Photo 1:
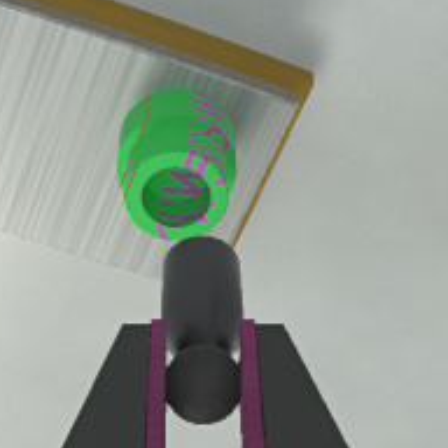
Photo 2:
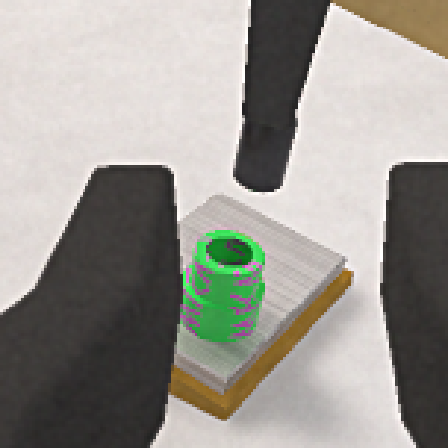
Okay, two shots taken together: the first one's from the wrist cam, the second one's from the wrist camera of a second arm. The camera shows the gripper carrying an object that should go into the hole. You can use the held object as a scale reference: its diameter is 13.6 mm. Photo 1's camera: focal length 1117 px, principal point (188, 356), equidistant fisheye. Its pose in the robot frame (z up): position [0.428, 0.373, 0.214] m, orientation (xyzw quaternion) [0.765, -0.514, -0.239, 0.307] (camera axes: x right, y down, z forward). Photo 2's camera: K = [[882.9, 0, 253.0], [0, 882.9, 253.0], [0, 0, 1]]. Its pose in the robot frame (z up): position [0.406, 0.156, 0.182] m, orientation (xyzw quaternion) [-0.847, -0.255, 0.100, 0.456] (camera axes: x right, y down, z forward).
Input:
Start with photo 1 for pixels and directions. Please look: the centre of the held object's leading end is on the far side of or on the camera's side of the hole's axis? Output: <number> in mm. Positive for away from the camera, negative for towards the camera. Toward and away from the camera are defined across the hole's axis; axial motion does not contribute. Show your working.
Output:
Photo 1: leading end at (201, 267), hole at (176, 197)
Photo 2: leading end at (257, 178), hole at (230, 251)
Let g be the gap along the axis, d the offset away from photo 1's camera, and s the offset to the right in photo 1
s ≈ 4.7 mm
In photo 1 it looks 11.9 mm out along the axis: 0.5 g + 0.86 d - 0.02 s = 11.9
In photo 2 it looks 20.3 mm out along the axis: 0.79 g + 0.05 d - 0.61 s = 20.3
Solving: g = 29.5 mm, d = -3.2 mm
Answer: -3.2

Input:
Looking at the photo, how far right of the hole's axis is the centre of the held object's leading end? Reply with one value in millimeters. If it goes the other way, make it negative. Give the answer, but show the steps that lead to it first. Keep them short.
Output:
Leading end at (201, 267), hole at (176, 197)
Gap along the axis ≈ 29.6 mm
Pushed straight in, it lands at (200, 182)
Its miss has a component of 23.9 px right
Scale that way ≈ 5.1 px/mm
Offset = 23.9 / 5.1 = 4.7 mm
Answer: 4.7

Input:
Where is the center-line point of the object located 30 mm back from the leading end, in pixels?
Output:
(203, 377)

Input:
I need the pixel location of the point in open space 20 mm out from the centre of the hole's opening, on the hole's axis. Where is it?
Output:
(175, 253)

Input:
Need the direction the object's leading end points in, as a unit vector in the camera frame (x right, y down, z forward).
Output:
[0.00, -0.62, 0.78]

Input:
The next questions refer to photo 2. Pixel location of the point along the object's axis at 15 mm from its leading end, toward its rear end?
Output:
(268, 129)

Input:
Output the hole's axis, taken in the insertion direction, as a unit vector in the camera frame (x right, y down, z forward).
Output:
[-0.18, 0.77, 0.61]

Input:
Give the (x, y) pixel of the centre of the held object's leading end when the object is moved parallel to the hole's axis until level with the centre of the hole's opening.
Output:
(238, 264)
